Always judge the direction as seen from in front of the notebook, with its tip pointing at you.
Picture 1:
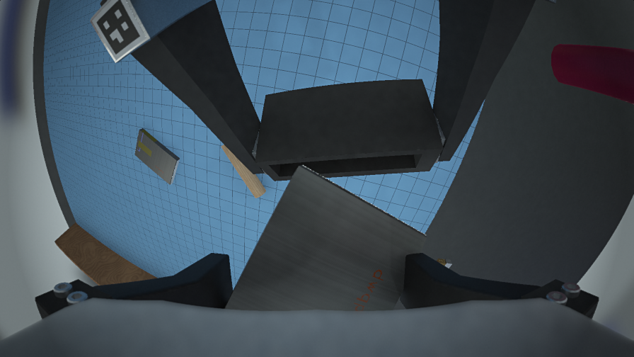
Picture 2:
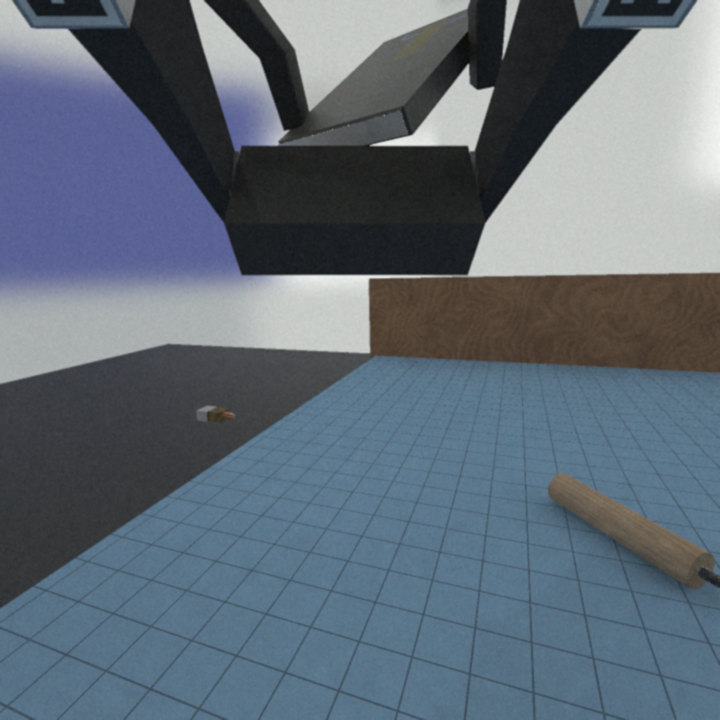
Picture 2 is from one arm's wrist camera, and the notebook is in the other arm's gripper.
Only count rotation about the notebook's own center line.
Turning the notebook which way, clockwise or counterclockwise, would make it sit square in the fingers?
Clockwise
